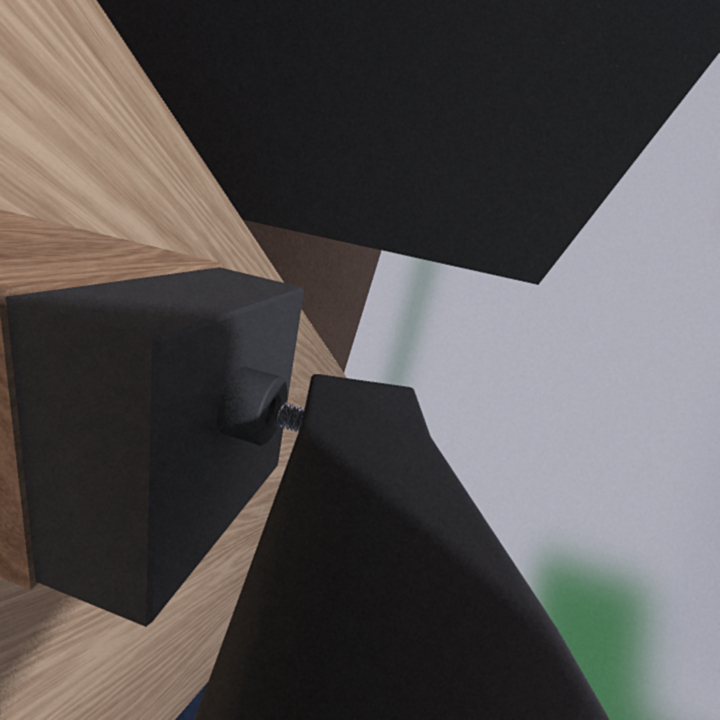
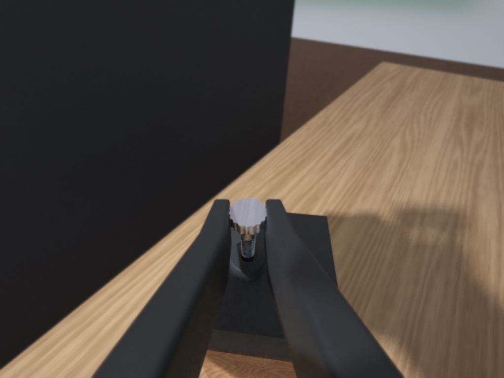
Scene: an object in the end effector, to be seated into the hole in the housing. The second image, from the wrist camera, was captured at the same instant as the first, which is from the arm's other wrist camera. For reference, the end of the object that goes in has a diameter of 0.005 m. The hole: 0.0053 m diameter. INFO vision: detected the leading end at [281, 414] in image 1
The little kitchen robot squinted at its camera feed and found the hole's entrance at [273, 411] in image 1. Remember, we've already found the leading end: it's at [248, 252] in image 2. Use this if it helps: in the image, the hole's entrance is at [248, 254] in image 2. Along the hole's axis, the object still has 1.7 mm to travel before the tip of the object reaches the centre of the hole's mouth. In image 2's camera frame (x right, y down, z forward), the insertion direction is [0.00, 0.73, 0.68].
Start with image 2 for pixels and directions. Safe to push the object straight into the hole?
Yes. It's lined up and straight, so guide it straight in.
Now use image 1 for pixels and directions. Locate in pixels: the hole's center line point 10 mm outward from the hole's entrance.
[321, 426]
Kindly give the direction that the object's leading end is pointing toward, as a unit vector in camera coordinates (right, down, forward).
[-0.95, -0.26, 0.16]
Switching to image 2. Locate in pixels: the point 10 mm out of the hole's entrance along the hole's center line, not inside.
[248, 239]
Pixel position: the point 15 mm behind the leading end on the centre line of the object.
[248, 227]
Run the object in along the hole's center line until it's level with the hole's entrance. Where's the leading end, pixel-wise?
[248, 255]
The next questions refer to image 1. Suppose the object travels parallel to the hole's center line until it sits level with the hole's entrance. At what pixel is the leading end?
[273, 411]
